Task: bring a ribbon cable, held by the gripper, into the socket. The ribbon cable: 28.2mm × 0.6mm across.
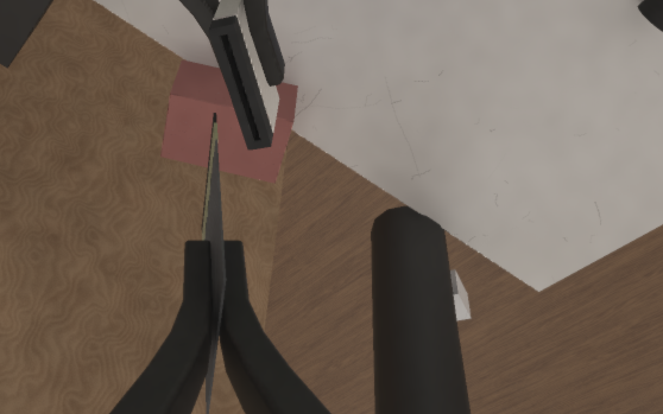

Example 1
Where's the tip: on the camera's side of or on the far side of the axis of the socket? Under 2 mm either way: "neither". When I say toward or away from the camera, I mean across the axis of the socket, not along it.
far side

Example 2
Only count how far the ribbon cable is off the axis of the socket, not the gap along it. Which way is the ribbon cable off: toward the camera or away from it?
Away from the camera, 5.6 mm.

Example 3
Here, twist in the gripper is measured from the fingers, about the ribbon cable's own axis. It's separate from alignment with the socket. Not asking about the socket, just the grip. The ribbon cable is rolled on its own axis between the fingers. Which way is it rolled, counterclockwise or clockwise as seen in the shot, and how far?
Clockwise, 5°

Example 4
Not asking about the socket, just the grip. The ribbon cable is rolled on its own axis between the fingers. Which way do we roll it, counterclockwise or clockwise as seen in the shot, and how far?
Counterclockwise, 5°

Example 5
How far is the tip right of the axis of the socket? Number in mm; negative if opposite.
-2.0

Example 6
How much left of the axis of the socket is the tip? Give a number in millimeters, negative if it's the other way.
2.0

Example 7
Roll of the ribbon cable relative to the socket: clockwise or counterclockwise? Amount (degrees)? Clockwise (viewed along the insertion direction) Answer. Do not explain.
clockwise, 22°

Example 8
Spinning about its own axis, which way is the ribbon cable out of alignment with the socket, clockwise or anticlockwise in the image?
It's out clockwise.

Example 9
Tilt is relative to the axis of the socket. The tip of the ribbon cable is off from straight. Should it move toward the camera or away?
toward

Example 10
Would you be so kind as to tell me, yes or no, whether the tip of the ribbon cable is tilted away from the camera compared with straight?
Yes

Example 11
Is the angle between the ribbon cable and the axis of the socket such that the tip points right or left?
left

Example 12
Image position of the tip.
(208, 171)

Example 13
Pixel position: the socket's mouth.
(241, 90)

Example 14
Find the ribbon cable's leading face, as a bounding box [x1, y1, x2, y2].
[201, 115, 216, 223]

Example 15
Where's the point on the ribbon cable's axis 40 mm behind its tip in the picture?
(214, 314)

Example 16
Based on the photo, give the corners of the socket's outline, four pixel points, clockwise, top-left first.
(220, 36), (226, 35), (260, 140), (254, 141)

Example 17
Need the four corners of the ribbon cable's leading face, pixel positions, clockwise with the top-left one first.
(213, 115), (216, 115), (204, 223), (201, 223)

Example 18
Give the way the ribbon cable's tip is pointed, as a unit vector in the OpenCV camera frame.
[-0.01, -0.45, 0.89]

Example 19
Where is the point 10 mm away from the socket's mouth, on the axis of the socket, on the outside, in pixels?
(235, 112)

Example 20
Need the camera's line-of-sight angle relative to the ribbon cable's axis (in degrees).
34°

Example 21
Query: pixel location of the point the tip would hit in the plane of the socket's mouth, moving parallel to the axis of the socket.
(227, 107)

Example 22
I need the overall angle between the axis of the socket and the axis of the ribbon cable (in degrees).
11°
